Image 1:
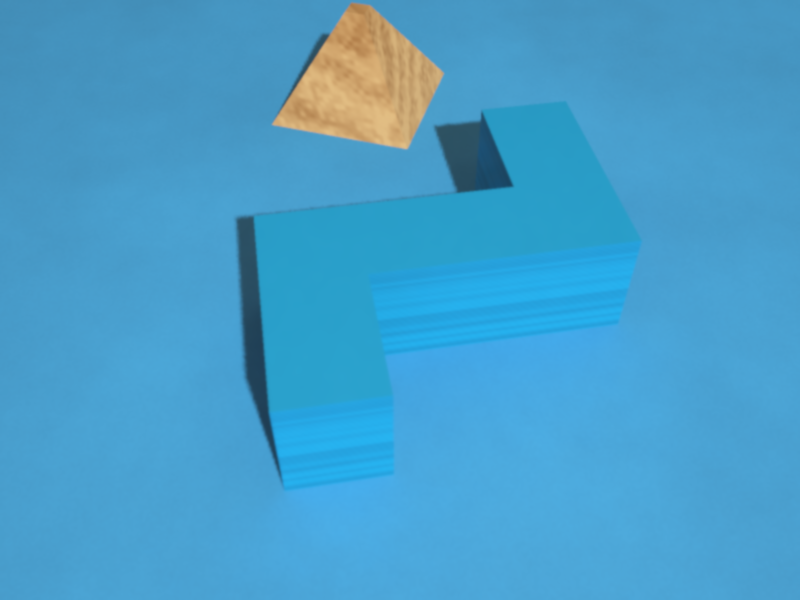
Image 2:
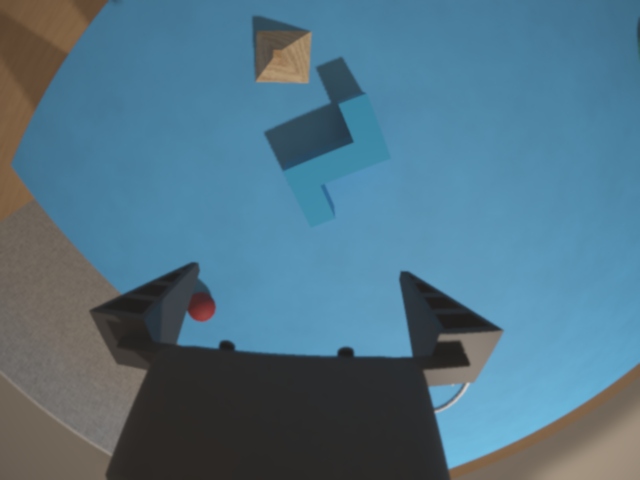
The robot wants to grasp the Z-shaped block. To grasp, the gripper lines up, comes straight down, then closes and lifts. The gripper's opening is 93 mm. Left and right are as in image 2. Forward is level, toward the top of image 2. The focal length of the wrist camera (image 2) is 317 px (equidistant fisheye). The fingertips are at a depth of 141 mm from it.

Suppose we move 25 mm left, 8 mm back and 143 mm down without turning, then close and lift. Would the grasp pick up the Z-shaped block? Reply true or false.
true
